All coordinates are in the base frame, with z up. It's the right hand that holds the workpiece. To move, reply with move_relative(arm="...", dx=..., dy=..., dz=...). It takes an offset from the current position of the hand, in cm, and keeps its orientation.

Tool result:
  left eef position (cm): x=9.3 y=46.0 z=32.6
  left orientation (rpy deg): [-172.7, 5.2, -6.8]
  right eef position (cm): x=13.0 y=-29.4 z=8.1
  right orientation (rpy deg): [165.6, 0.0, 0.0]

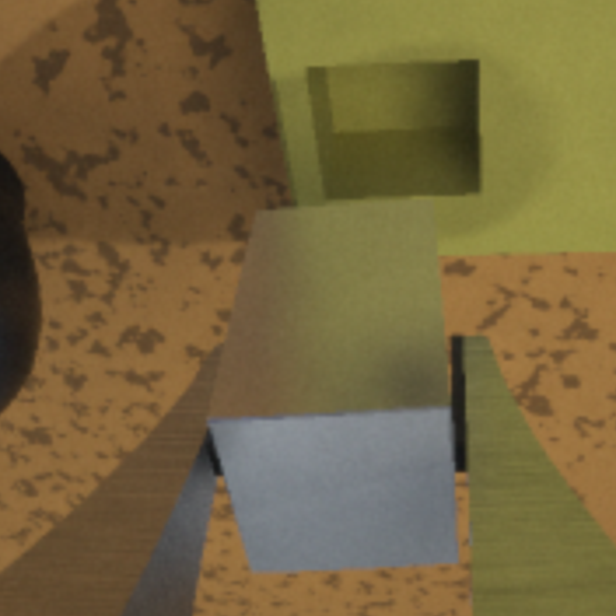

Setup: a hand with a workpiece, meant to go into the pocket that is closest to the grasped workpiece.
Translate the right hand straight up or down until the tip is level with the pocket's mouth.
move_relative(arm="right", dx=0.0, dy=0.0, dz=-3.5)
